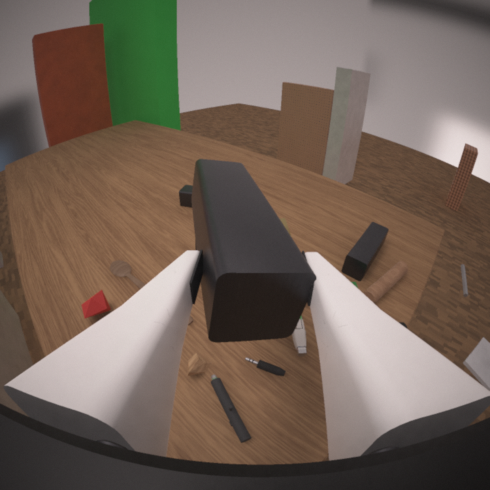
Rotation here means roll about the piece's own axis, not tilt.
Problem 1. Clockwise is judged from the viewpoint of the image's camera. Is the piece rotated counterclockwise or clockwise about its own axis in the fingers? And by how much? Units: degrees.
Clockwise, 10 degrees
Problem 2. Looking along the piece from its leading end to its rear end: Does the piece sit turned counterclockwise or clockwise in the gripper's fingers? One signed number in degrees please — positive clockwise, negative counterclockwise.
-10
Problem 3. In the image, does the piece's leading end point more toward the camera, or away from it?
Away
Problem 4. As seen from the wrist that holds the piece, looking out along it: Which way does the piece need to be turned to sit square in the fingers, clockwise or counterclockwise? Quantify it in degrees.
Counterclockwise, 10 degrees
